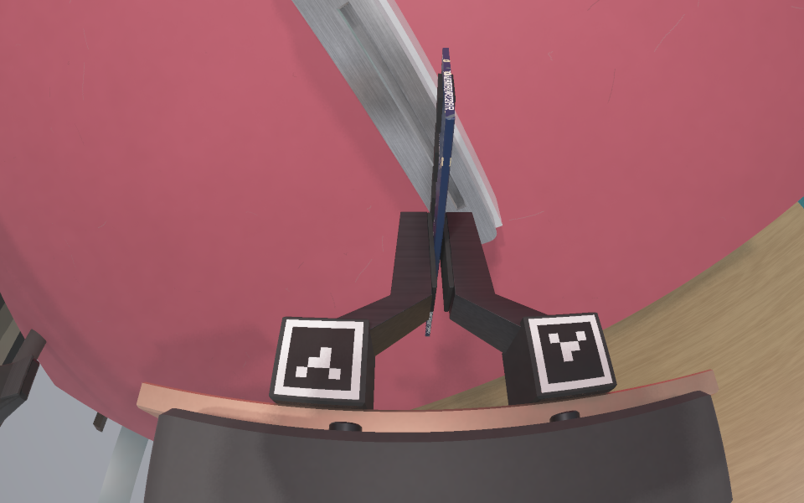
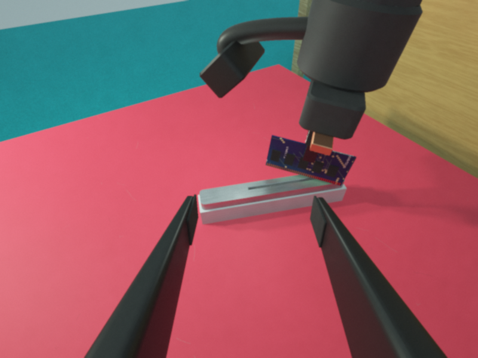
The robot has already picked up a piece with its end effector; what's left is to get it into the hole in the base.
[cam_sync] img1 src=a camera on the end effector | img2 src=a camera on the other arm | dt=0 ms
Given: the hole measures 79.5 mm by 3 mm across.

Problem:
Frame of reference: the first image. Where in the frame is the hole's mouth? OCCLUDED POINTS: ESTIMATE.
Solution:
(410, 116)
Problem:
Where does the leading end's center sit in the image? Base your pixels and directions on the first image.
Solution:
(437, 166)
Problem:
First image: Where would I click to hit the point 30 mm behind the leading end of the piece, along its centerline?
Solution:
(436, 235)
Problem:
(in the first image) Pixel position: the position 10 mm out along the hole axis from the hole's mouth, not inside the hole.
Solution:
(409, 129)
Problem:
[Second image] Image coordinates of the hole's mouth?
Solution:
(286, 182)
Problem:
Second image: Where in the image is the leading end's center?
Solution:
(302, 175)
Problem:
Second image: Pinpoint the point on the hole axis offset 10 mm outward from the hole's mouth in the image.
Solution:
(287, 175)
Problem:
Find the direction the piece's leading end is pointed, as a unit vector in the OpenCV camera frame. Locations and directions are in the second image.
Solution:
[-0.07, 0.67, 0.74]
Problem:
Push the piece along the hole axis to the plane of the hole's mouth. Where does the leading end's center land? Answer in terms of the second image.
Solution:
(301, 179)
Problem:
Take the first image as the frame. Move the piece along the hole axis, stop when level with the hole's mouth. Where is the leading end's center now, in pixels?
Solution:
(437, 156)
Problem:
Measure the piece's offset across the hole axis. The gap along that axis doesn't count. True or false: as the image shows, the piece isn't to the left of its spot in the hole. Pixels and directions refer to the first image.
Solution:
True
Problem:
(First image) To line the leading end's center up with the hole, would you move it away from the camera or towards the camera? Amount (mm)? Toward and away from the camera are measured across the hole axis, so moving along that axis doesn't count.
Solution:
Towards, 14 mm
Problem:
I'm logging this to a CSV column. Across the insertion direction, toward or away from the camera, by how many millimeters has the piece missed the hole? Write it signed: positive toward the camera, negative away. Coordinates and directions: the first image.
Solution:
-14
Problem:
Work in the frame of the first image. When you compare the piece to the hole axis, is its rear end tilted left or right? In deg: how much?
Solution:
Left, 1°
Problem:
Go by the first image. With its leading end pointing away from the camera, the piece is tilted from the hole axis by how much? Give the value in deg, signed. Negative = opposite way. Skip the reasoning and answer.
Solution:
-6
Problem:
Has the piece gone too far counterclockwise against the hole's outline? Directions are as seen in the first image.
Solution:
No
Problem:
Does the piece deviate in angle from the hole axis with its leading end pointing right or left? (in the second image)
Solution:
Left
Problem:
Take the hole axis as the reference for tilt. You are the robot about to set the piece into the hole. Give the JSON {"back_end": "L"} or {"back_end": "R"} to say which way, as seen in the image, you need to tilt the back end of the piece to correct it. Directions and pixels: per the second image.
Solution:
{"back_end": "L"}
